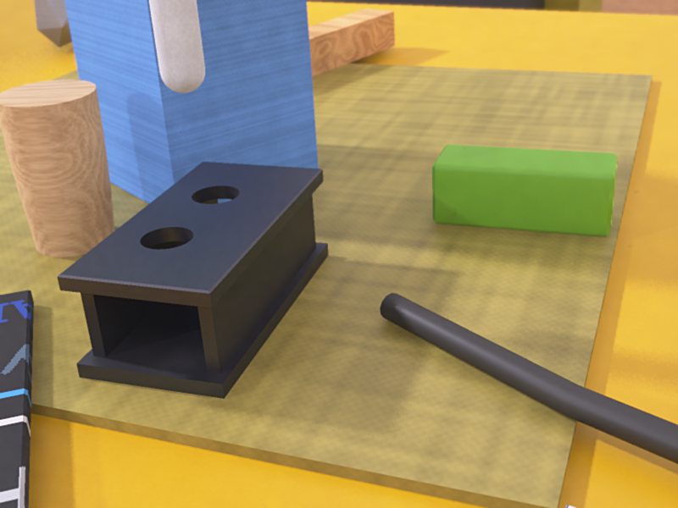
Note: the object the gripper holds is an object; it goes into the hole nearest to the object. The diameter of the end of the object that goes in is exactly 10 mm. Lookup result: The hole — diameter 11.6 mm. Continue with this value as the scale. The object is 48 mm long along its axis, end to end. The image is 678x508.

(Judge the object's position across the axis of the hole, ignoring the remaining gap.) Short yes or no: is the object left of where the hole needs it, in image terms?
Yes
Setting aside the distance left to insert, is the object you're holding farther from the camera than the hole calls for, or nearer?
Nearer
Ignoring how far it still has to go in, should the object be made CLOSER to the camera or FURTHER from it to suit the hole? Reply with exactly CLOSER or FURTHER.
FURTHER
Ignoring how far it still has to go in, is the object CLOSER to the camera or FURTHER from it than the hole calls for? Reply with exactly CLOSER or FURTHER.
CLOSER
